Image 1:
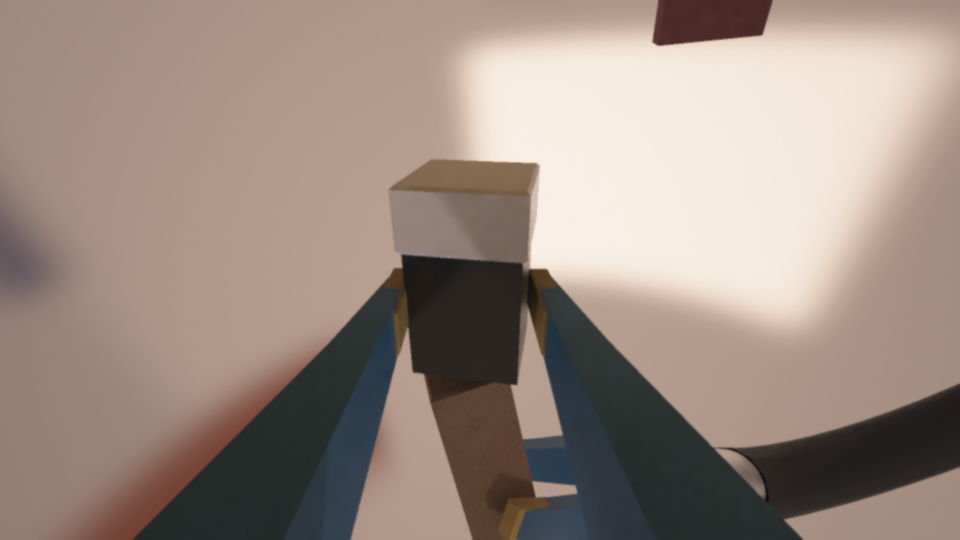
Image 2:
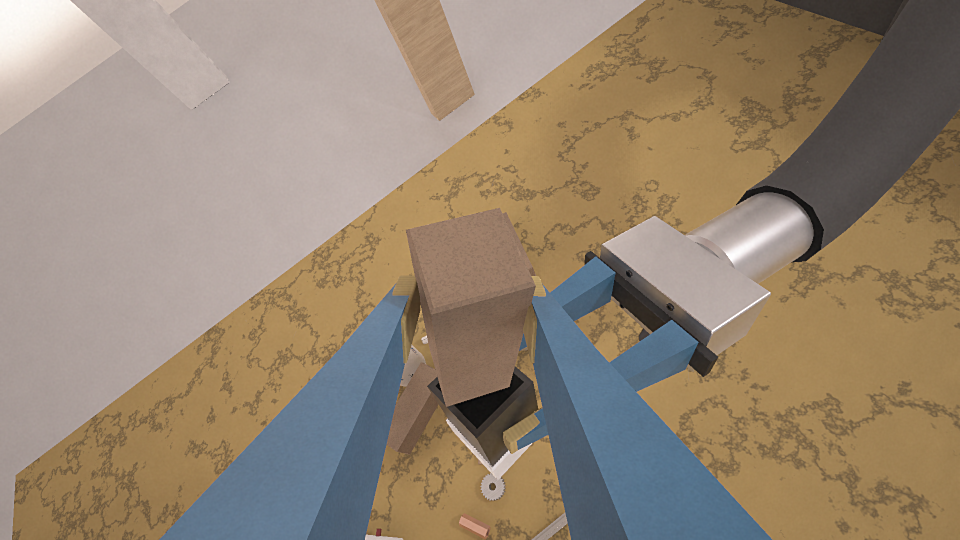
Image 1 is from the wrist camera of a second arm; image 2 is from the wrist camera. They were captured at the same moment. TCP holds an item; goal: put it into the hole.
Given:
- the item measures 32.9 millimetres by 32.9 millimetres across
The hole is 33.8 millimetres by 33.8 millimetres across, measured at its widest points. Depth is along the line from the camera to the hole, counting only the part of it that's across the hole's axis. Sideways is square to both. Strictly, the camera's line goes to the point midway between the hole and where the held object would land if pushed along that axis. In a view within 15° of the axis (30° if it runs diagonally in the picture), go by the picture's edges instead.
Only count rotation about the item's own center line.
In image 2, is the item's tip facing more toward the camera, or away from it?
away

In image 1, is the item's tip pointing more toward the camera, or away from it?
toward

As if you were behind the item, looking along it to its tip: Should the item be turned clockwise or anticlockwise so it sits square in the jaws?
clockwise
